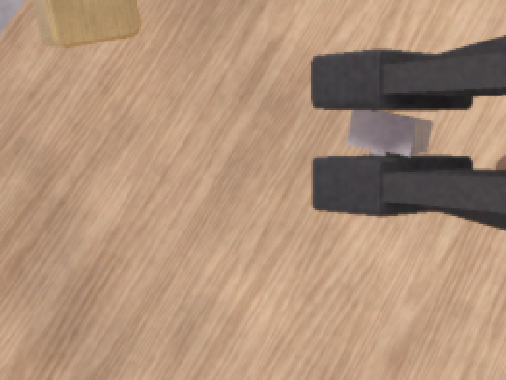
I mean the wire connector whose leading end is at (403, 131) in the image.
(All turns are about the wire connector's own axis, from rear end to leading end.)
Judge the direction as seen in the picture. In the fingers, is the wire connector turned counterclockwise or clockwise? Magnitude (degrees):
Clockwise, 10.7°
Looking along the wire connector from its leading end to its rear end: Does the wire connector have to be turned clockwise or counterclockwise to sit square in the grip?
Clockwise
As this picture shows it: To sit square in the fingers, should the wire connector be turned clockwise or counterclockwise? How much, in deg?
Counterclockwise, 10.7°
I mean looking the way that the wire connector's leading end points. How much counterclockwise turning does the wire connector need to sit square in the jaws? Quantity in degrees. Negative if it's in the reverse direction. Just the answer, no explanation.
10.7
